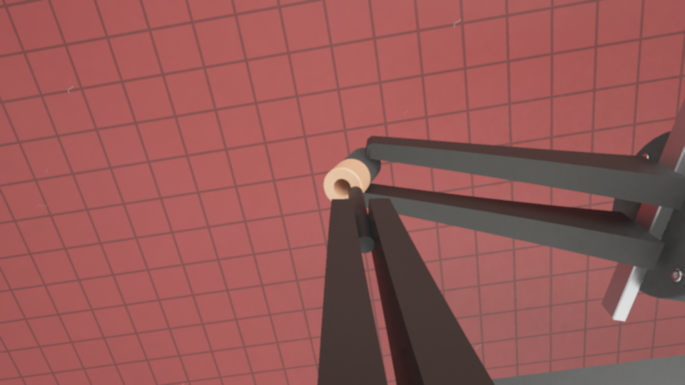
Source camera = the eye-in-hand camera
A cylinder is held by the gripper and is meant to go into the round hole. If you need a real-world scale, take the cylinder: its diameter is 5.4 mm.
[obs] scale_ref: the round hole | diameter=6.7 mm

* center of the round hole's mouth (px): [342, 187]
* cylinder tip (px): [355, 193]
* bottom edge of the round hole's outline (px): [342, 196]
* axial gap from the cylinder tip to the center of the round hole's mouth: 0.0028 m
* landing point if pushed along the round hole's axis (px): [357, 190]
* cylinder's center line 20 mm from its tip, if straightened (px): [338, 212]
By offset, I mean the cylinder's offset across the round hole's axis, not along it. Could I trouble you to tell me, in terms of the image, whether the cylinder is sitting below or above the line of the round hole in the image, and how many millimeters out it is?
Below, 0.7 mm
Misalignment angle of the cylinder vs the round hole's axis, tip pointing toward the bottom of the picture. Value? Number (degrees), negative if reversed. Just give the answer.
-4
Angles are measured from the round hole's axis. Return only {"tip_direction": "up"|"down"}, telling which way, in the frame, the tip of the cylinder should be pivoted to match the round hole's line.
{"tip_direction": "down"}
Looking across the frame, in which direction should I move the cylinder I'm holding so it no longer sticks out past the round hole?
To the left.
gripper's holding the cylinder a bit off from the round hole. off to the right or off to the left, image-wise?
to the right
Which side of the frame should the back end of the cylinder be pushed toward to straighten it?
Left
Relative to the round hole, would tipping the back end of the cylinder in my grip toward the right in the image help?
No
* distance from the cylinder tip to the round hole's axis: 0.0058 m
